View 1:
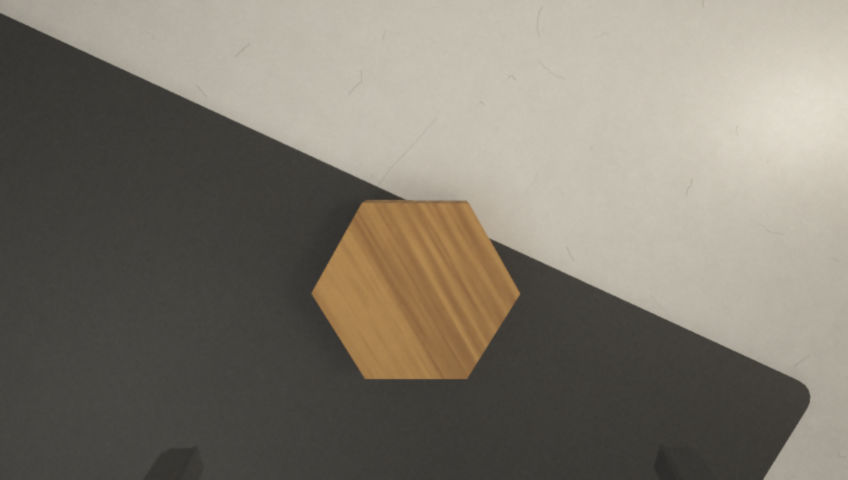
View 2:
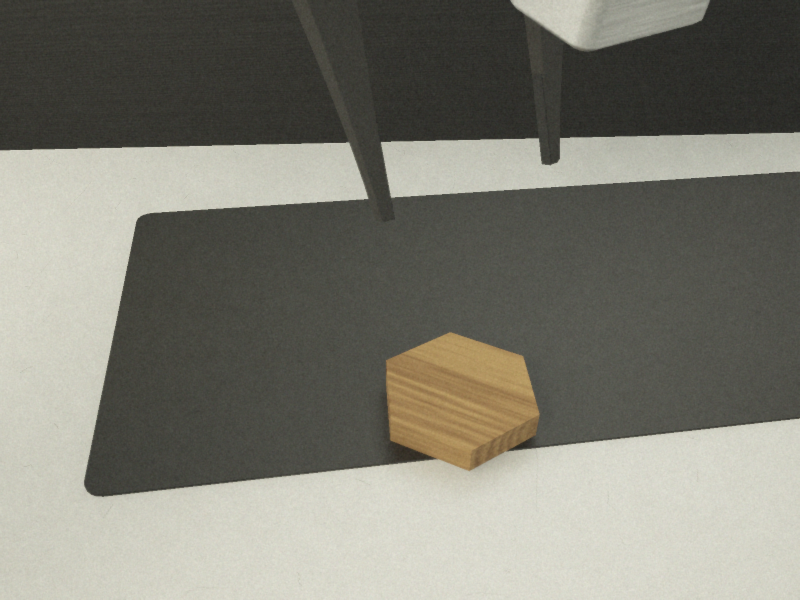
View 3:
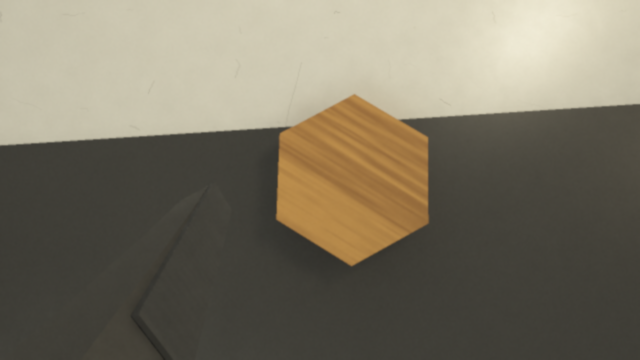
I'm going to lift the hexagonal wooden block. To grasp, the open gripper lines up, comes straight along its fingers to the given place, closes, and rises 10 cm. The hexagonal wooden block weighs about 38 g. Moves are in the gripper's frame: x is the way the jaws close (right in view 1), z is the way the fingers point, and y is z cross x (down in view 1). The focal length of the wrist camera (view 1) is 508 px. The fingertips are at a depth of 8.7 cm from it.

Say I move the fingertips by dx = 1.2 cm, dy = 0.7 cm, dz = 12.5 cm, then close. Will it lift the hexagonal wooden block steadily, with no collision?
No.

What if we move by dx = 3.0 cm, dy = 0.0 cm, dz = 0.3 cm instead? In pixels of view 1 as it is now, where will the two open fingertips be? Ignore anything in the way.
(378, 439) and (820, 438)
